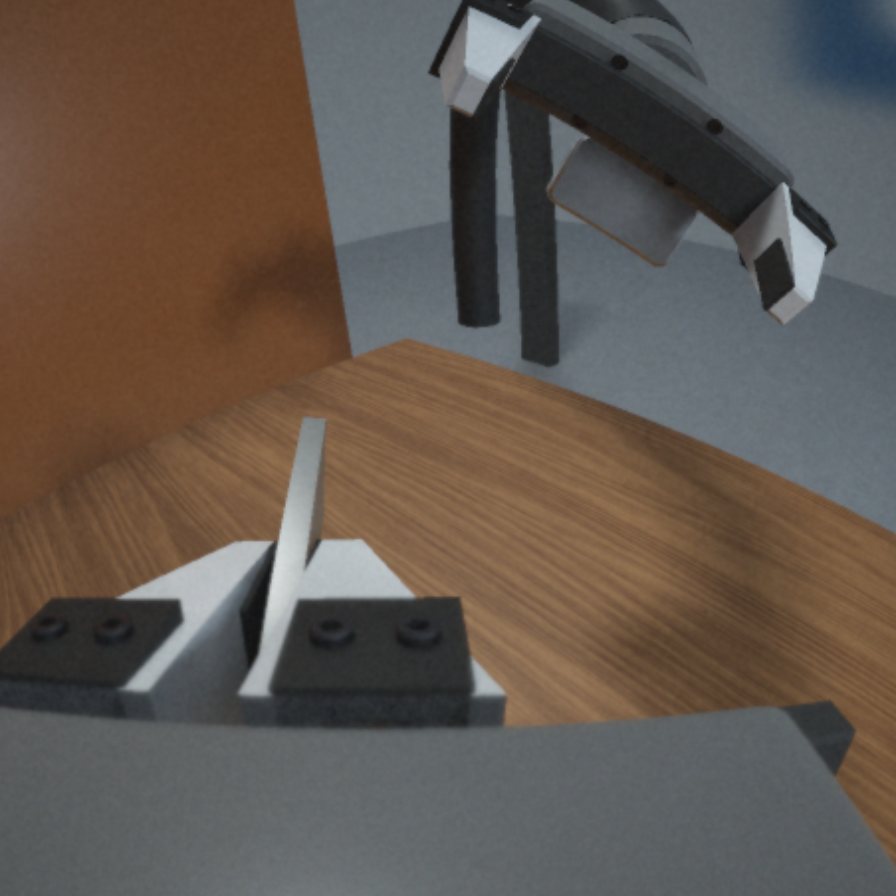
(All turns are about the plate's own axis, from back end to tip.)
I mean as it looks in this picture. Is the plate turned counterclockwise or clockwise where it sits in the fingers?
clockwise
